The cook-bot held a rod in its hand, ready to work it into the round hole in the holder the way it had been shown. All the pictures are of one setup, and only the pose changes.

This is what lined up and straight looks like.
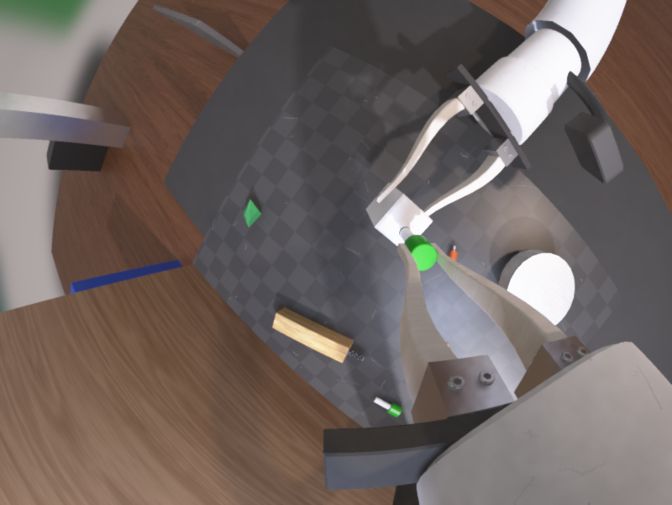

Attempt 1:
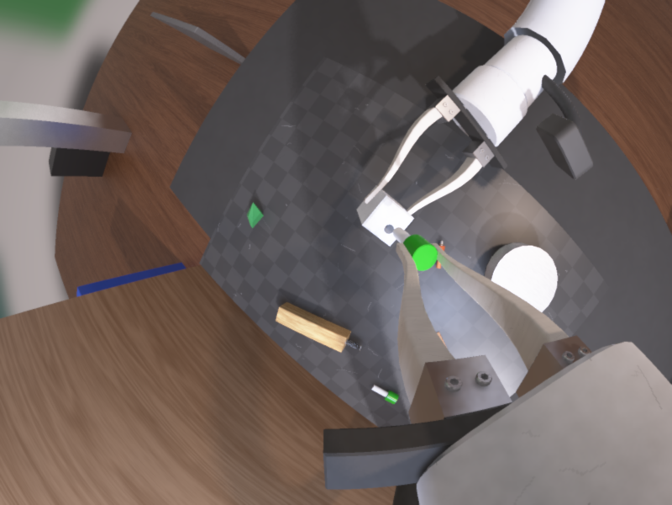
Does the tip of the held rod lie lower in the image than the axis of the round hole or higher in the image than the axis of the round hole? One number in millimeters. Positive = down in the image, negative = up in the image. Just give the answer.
-7.3

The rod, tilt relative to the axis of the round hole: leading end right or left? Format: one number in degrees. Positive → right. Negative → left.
-9

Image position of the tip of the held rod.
[398, 232]

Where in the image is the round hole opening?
[389, 229]

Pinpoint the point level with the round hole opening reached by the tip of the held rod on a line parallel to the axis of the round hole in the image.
[389, 220]

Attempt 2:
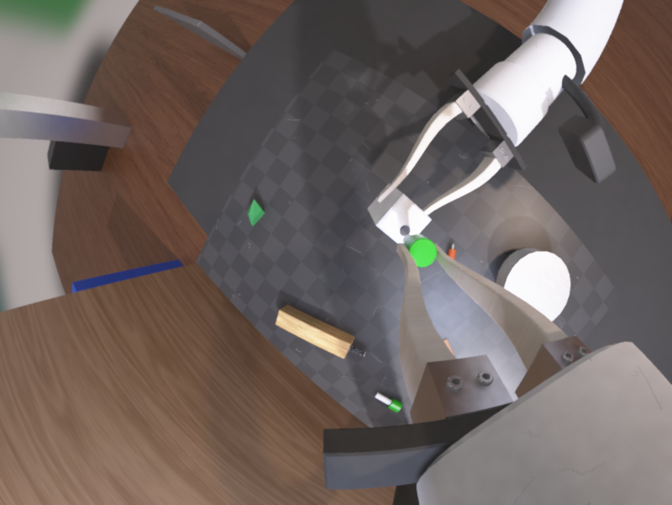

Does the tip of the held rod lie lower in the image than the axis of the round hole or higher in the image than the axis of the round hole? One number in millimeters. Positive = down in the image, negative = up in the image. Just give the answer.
3.0

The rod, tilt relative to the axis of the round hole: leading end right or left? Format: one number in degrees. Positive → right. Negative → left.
5

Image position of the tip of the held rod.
[408, 240]

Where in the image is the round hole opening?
[404, 230]

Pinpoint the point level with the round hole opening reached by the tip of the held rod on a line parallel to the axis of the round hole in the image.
[404, 234]

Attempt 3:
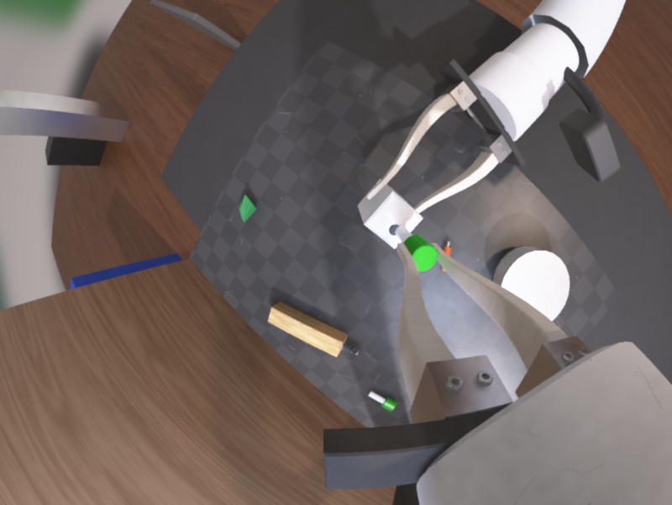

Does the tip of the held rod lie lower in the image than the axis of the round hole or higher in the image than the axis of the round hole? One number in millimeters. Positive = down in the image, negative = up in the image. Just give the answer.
0.0

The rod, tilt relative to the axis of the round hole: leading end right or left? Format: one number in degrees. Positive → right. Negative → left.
-6

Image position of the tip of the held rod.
[400, 231]

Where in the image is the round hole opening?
[394, 229]

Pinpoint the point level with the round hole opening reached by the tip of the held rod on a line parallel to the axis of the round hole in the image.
[399, 230]

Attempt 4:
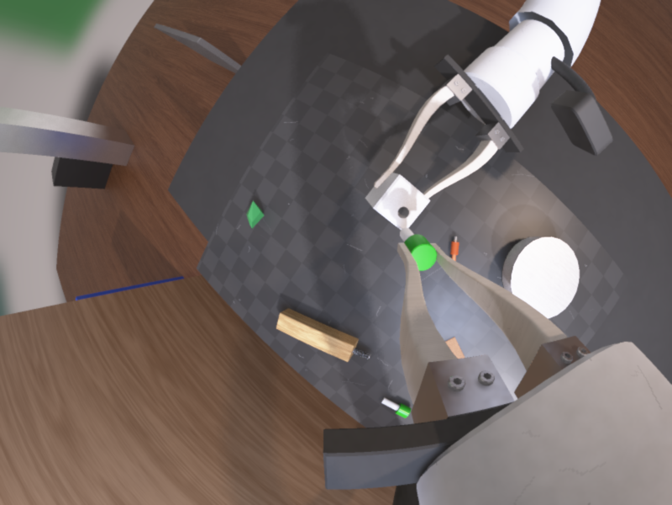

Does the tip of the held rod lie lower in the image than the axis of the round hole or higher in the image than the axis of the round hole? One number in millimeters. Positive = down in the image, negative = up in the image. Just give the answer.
12.5

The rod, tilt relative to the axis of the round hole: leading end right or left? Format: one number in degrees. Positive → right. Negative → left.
0

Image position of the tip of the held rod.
[405, 233]

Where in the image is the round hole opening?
[403, 212]

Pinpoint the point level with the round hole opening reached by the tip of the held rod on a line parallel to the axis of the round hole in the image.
[402, 230]
